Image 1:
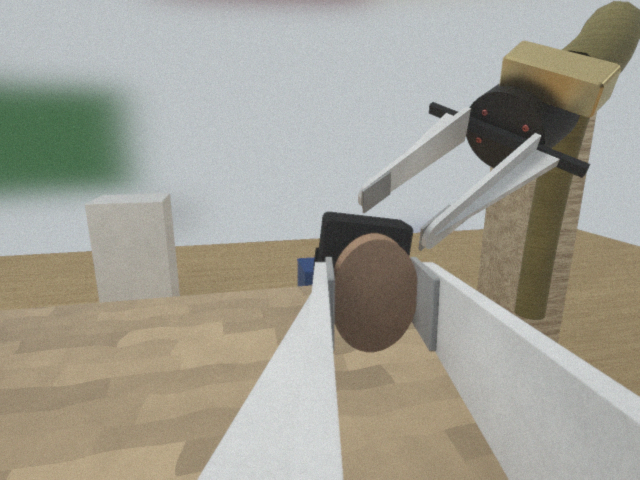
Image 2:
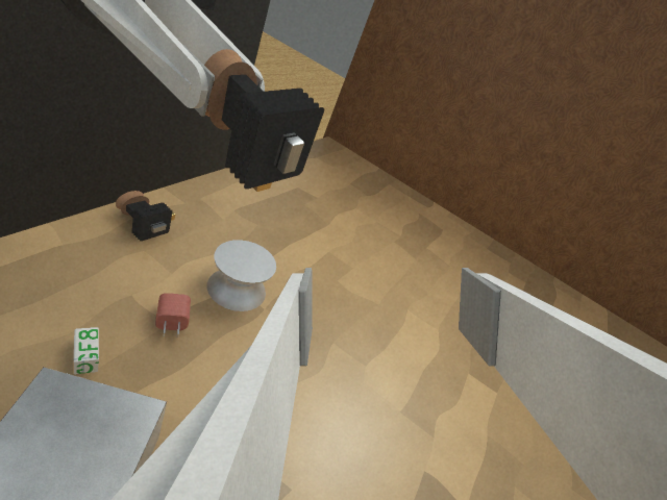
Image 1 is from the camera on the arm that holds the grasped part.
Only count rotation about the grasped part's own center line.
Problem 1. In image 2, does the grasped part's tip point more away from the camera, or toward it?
toward
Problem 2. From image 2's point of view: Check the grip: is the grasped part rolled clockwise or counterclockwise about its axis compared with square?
counterclockwise
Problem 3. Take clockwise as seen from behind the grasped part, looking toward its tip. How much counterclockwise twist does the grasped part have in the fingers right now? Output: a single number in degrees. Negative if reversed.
-7
